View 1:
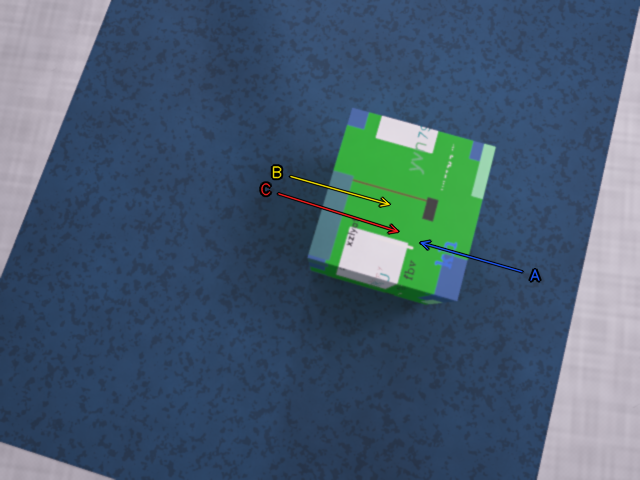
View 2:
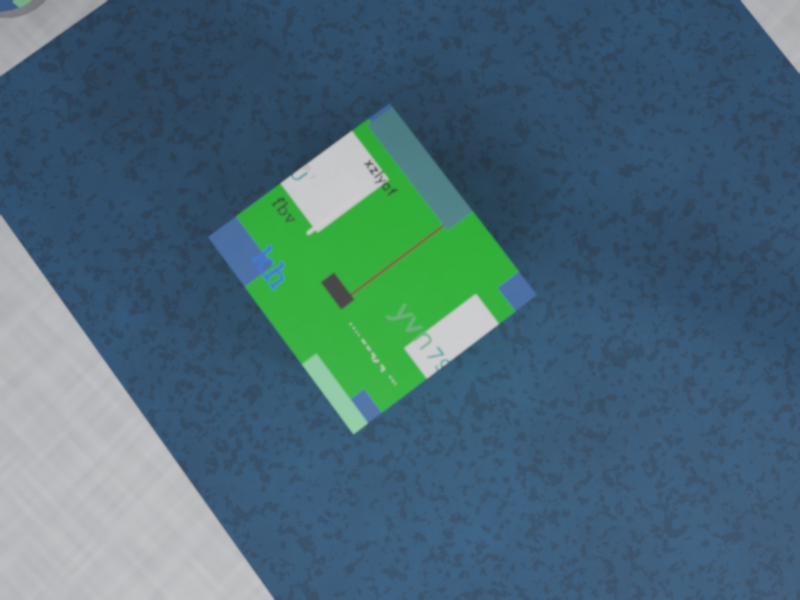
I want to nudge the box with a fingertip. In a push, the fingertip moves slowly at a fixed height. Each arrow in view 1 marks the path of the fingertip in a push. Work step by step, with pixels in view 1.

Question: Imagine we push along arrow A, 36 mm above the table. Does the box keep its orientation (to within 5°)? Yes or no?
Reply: Center of mass: (392, 216)
Path: (522, 271) to (421, 242)
Looking along the push, its line passes 10 mm left of the center of mass.
Pushing on the left turns it clockwise.
Answer: No
